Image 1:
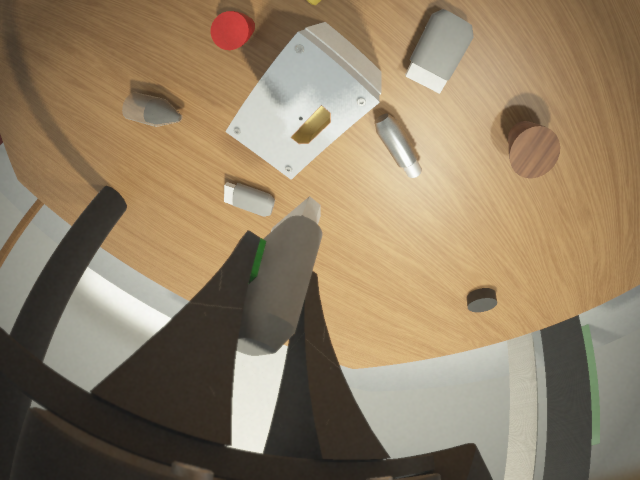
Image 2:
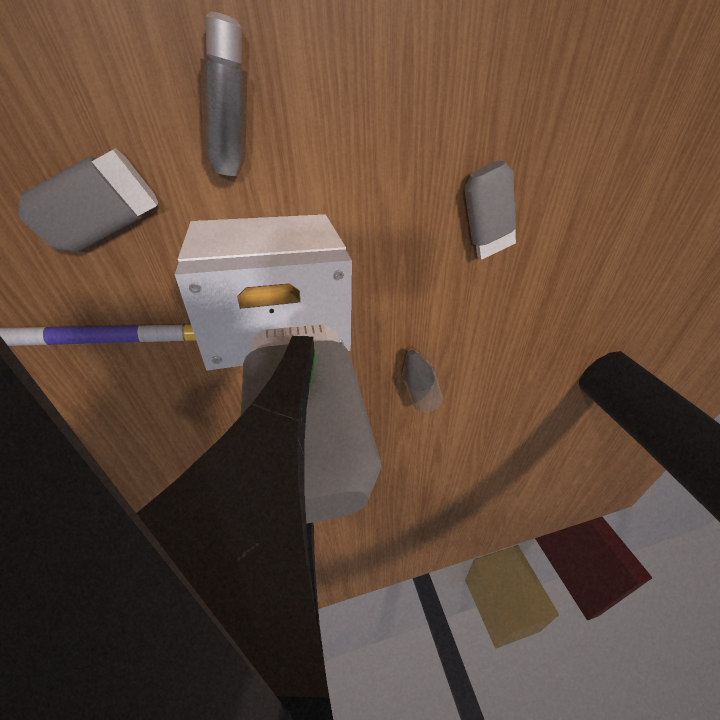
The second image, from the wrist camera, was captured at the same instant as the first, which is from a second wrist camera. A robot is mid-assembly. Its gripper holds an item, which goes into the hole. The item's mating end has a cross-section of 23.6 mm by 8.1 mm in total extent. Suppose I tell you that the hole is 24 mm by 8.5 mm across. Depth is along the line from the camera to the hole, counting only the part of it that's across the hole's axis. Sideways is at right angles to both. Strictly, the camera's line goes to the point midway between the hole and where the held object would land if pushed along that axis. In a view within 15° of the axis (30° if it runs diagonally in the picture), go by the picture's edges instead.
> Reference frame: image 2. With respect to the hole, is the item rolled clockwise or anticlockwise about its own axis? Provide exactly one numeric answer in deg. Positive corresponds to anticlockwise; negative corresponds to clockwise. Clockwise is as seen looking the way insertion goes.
0
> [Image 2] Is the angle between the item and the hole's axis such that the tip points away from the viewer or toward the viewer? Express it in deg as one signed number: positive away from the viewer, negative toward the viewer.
-3
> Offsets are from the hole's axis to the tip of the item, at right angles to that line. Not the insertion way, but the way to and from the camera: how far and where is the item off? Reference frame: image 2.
12 mm too close to the camera
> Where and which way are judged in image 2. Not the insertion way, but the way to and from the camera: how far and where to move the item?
12 mm farther from the camera
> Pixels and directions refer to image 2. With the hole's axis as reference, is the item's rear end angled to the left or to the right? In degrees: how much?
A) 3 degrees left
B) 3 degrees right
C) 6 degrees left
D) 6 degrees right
A
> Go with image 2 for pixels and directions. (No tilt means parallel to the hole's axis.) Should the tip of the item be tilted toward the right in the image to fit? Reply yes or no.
no
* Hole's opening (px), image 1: (312, 127)
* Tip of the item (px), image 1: (298, 219)
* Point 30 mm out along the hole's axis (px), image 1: (295, 161)
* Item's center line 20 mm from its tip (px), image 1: (281, 261)
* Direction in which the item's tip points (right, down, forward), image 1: [0.21, -0.72, 0.67]
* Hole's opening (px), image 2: (269, 295)
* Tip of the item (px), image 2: (294, 338)
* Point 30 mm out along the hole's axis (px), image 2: (274, 337)
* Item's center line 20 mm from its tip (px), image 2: (301, 389)
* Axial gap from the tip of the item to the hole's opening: 49 mm
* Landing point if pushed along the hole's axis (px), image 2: (280, 266)
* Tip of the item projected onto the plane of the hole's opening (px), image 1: (323, 149)
